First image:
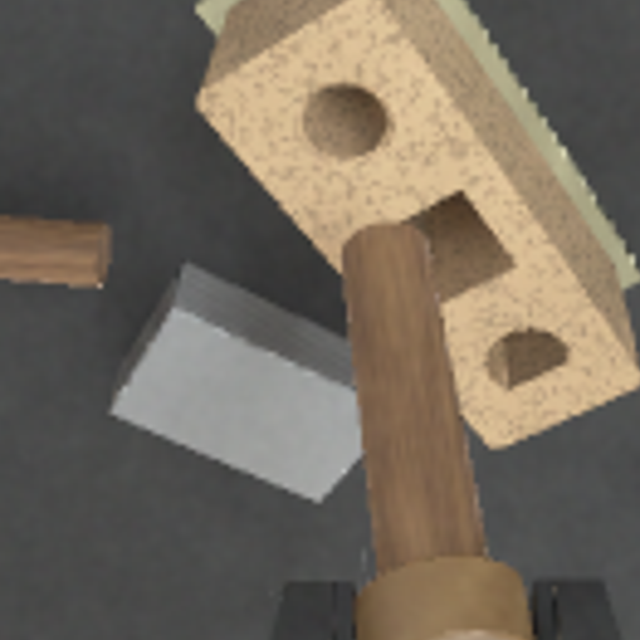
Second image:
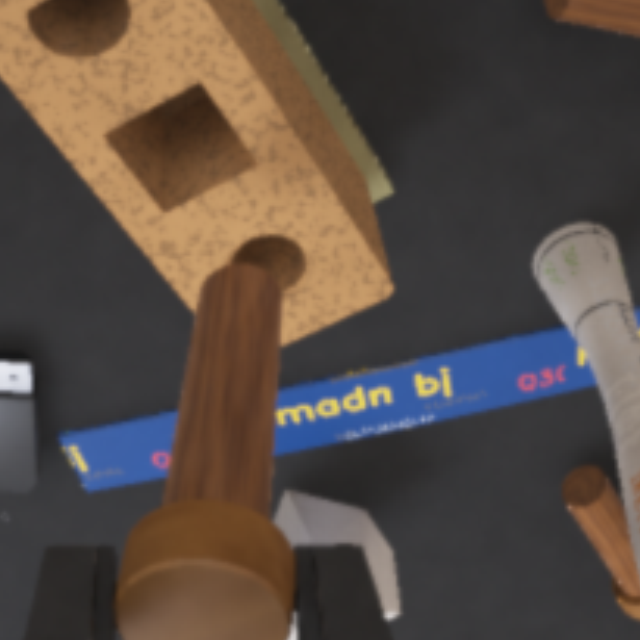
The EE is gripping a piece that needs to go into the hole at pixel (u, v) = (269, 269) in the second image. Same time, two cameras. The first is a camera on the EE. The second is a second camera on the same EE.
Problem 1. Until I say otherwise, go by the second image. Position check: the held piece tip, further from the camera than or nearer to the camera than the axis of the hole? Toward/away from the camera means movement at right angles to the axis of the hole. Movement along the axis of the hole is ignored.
nearer

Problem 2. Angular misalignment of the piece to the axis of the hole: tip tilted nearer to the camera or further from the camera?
further

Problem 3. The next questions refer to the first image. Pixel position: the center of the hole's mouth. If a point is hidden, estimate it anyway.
(344, 125)

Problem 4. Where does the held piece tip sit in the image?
(385, 254)

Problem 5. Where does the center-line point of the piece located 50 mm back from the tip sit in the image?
(431, 554)

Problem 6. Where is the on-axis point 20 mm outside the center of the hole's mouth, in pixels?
(337, 196)

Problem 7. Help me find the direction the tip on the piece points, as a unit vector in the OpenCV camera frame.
[-0.13, -0.74, 0.66]

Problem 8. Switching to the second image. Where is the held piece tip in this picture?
(240, 299)

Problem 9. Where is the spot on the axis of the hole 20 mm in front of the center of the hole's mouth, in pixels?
(278, 347)

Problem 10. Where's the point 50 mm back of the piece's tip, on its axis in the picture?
(213, 525)

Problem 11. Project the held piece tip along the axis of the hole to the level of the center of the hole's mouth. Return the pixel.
(234, 222)

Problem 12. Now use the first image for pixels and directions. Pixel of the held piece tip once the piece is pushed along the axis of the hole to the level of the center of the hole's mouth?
(387, 180)

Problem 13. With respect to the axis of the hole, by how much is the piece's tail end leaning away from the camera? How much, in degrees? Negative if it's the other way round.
8

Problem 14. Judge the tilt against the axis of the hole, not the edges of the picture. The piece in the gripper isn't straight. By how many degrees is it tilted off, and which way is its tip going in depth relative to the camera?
8°, tip toward the camera
